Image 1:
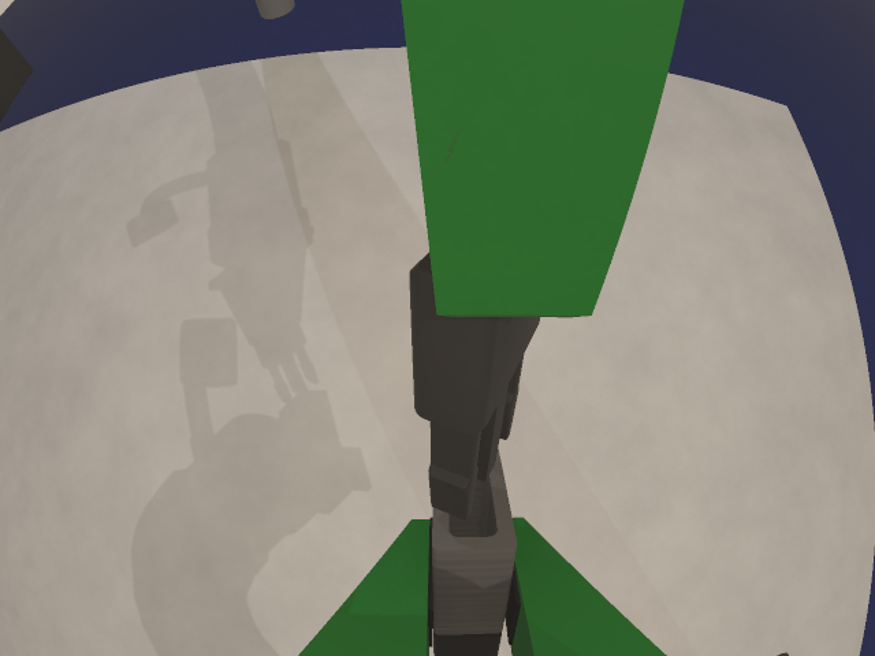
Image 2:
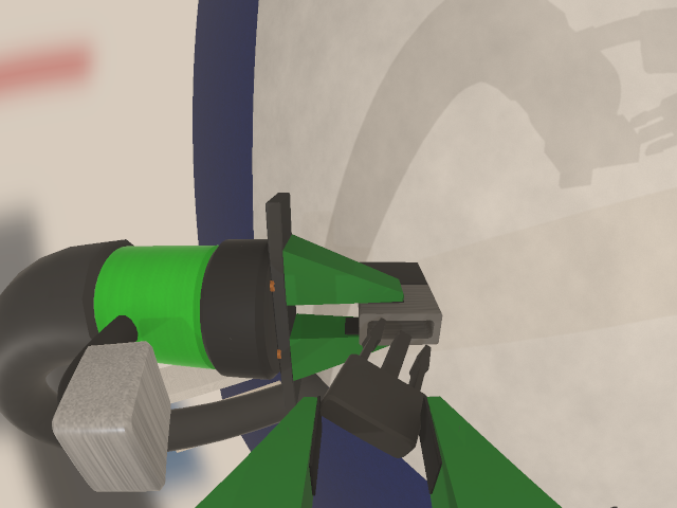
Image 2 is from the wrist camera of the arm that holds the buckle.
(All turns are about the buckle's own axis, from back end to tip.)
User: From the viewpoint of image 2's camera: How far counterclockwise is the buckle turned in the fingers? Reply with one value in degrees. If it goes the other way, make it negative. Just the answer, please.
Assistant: -26

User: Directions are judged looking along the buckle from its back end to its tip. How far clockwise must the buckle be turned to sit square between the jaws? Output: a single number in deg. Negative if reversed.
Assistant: -26

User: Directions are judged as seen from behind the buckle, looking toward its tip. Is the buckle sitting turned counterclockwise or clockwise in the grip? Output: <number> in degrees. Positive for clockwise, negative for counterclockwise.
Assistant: 26

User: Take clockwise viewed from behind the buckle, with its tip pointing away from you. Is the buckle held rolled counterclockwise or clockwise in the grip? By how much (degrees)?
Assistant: 26° clockwise
